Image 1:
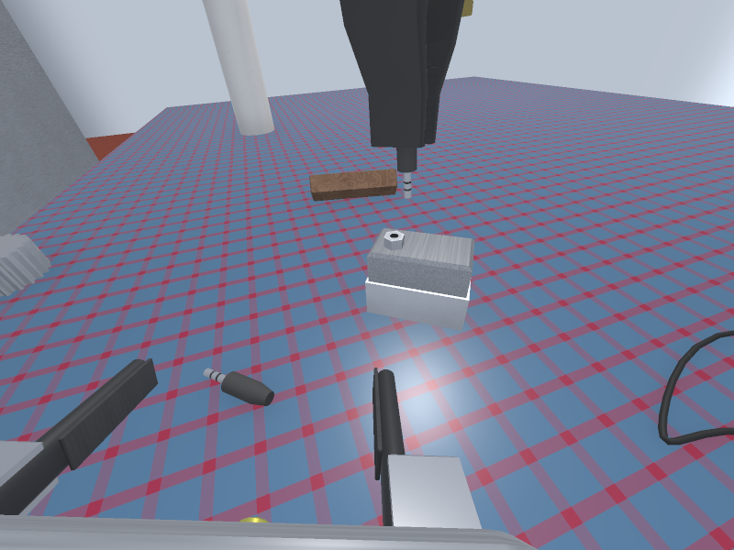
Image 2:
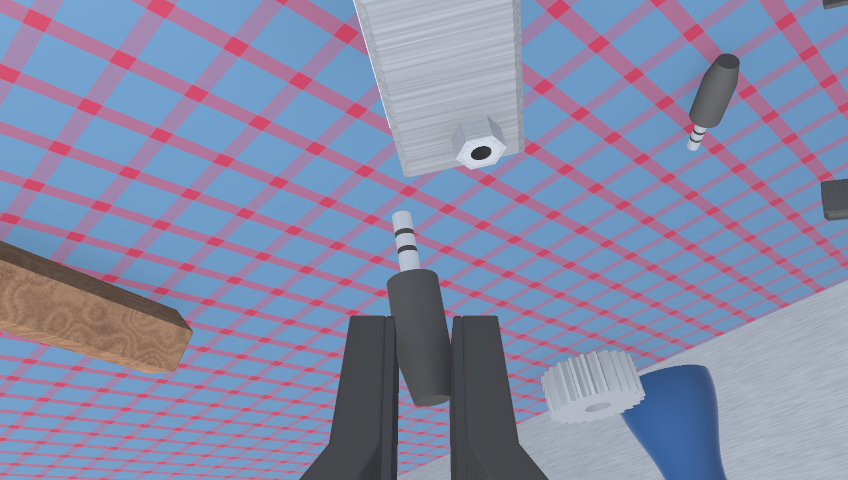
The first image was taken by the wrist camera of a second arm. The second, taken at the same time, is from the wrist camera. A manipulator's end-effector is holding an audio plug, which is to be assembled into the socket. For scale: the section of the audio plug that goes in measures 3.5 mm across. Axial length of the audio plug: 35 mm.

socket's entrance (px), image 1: [394, 235]
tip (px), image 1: [407, 198]
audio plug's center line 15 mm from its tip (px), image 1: [407, 167]
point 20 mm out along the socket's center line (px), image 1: [394, 196]
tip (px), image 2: [401, 213]
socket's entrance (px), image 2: [481, 153]
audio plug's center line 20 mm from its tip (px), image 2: [417, 312]
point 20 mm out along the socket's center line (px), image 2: [504, 236]
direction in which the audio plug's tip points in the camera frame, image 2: [-0.16, -0.86, 0.48]
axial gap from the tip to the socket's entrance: 11.8 mm
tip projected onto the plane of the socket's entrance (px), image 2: [392, 164]
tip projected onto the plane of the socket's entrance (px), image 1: [407, 219]
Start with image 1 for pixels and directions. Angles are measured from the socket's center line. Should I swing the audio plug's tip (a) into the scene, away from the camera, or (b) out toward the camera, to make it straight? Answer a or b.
a
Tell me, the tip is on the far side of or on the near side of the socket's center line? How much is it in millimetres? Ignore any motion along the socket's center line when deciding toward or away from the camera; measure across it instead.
16.6 mm to the far side
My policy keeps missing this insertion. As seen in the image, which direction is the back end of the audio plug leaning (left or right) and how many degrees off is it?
Left, 4 degrees
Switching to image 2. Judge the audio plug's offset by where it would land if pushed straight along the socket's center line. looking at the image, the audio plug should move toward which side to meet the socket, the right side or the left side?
the right side
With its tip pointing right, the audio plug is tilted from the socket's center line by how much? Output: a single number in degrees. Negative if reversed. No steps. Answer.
+1
